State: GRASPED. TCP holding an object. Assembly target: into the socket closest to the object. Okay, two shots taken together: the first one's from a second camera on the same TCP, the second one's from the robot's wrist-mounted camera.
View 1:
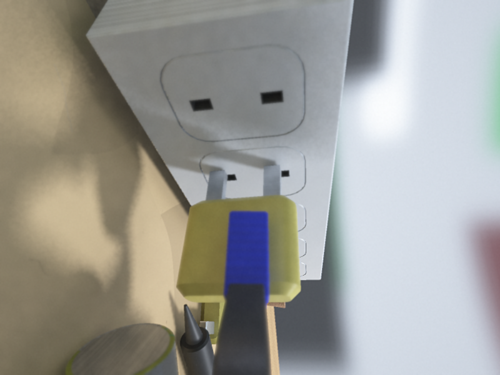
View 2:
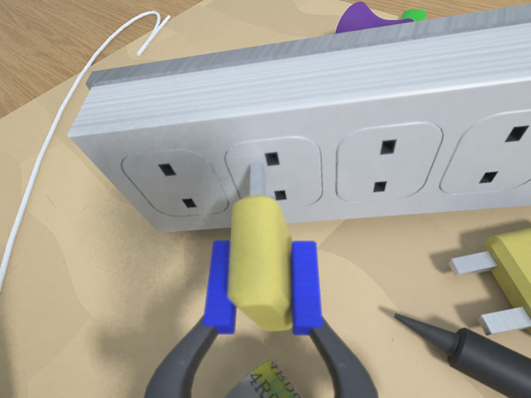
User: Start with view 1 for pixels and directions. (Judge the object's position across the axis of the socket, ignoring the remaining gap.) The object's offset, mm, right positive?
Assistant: -3.7 mm
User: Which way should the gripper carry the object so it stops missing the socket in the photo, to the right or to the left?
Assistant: It should carry it to the right.
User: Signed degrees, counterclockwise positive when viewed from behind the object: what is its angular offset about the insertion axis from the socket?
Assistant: +3.5
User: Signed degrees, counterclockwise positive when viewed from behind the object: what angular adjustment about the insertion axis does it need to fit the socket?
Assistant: -3.5
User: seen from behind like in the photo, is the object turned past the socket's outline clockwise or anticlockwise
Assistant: anticlockwise
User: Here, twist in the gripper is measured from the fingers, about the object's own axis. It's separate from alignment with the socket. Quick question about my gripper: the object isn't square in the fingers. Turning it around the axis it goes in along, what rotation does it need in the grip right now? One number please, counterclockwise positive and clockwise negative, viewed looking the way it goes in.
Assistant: -11.4°
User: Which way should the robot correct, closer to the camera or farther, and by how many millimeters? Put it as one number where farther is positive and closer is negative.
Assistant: +4.2 mm
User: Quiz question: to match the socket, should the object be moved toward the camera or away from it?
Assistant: Away from it
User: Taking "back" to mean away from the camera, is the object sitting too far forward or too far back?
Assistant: too far forward
